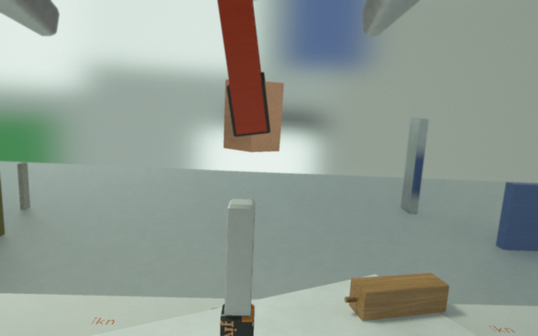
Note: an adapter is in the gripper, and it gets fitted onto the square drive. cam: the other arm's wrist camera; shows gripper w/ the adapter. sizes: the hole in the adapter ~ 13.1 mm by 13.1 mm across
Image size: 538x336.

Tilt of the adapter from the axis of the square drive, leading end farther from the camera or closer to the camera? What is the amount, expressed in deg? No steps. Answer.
2 deg farther

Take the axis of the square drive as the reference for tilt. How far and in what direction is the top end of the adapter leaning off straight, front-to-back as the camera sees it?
2° toward the camera

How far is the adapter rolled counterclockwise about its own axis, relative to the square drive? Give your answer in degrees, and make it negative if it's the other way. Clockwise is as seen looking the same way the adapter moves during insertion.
-31

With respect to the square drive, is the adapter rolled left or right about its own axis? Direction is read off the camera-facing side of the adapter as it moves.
Left

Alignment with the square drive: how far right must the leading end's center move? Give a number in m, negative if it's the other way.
-0.0036

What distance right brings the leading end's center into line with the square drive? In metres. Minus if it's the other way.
-0.0036

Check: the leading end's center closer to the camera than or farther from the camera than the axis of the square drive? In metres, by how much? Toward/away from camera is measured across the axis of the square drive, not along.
0.0038 m farther

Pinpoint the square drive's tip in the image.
[242, 201]

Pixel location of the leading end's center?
[252, 147]

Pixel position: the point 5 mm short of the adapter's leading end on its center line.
[252, 137]

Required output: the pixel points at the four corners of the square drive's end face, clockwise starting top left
[231, 198], [253, 199], [253, 205], [230, 204]

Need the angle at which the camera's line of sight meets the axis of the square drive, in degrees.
75

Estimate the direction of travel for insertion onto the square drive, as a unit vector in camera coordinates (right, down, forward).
[-0.05, 0.98, 0.17]

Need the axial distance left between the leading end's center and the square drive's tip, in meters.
0.0254

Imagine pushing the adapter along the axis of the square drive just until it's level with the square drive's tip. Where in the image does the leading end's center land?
[249, 200]
